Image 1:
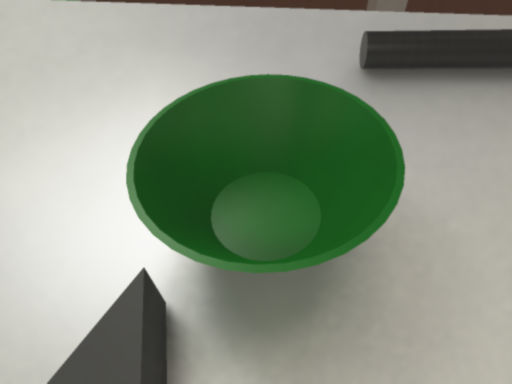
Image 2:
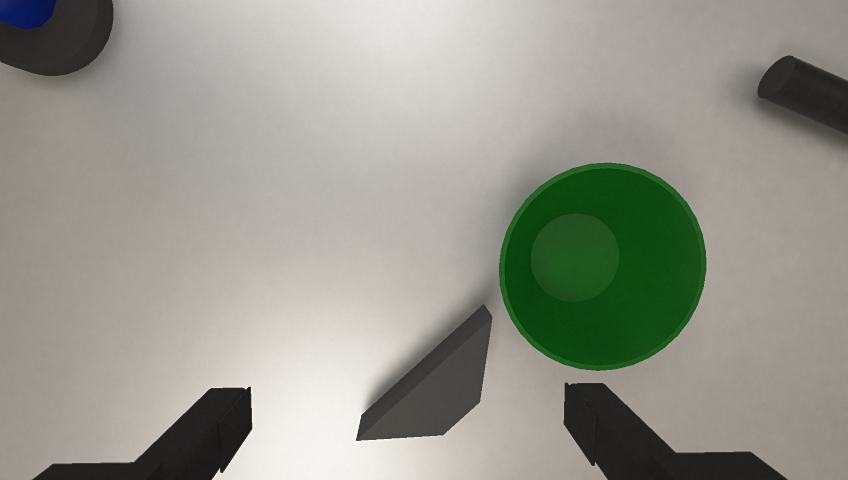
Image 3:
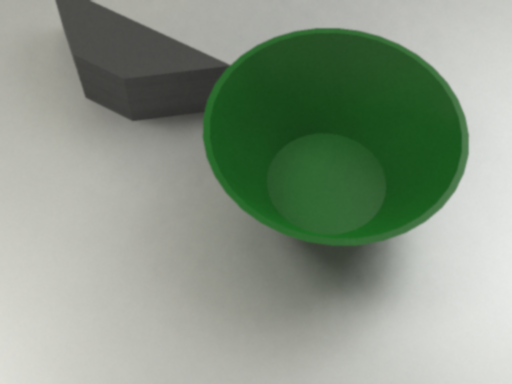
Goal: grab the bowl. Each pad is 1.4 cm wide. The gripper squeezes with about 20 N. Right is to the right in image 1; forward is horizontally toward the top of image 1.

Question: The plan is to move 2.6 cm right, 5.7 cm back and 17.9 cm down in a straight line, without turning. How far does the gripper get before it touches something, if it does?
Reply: All the way
